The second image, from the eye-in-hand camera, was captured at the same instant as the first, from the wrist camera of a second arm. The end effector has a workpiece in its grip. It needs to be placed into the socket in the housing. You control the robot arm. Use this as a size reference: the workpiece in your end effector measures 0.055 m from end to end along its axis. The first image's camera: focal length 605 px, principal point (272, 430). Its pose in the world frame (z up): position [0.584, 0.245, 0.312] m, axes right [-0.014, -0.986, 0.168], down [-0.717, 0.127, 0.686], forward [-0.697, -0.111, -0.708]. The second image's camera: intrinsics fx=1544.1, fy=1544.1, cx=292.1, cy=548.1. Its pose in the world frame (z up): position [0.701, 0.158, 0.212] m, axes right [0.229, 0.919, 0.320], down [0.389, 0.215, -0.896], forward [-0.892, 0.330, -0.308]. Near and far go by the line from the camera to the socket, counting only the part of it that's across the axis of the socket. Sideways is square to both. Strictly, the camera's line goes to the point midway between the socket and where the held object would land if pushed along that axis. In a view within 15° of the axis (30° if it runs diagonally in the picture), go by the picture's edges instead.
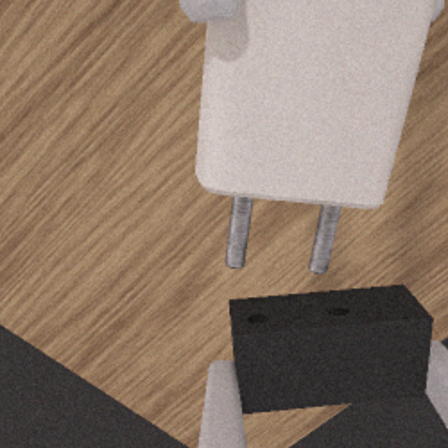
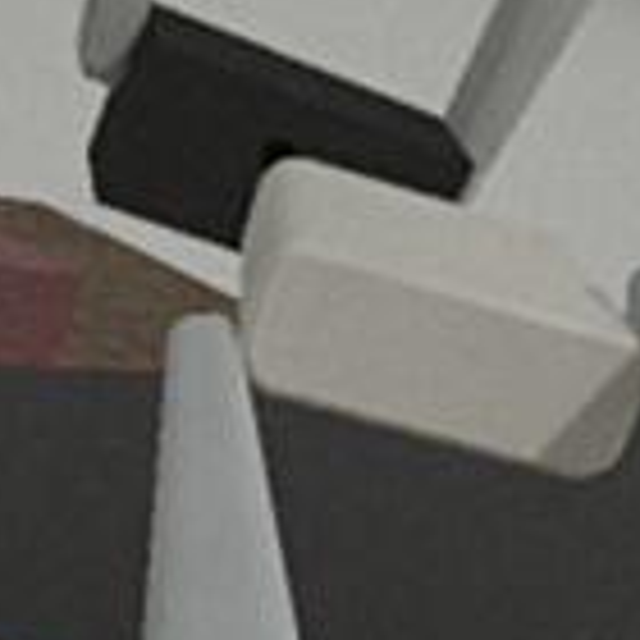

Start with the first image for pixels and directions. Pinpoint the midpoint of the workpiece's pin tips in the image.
(276, 268)
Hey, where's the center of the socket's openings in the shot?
(298, 315)
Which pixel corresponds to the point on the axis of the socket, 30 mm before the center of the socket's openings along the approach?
(295, 177)
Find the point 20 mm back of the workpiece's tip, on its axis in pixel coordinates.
(292, 174)
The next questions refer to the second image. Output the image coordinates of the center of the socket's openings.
(345, 183)
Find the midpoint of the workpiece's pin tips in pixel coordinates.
(399, 224)
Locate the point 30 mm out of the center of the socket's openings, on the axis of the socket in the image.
(395, 277)
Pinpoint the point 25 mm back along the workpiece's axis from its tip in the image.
(417, 278)
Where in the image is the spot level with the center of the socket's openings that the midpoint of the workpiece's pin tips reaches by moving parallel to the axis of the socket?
(379, 191)
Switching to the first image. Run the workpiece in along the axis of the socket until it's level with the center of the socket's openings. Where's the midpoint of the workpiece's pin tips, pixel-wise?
(278, 317)
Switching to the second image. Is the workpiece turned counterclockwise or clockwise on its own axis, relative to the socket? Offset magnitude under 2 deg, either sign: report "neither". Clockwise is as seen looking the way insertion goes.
Counterclockwise
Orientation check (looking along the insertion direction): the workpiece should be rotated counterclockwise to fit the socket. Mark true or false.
False
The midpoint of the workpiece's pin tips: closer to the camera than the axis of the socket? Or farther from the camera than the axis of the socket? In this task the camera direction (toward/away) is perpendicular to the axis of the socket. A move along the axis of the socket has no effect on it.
Farther
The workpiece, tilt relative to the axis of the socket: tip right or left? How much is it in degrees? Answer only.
3 deg right
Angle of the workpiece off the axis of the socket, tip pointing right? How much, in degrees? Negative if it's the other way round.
3
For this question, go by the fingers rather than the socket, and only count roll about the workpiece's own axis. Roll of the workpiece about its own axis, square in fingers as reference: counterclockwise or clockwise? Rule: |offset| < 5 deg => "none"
Clockwise
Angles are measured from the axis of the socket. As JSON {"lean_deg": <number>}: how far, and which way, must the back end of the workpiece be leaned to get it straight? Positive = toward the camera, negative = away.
{"lean_deg": -12}
